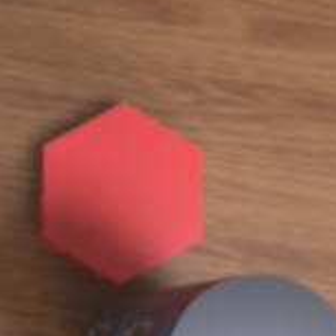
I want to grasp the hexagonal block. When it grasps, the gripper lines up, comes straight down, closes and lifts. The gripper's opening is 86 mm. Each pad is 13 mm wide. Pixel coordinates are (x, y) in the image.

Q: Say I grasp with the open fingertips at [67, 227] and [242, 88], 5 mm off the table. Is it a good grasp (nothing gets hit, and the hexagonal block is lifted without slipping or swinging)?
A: No
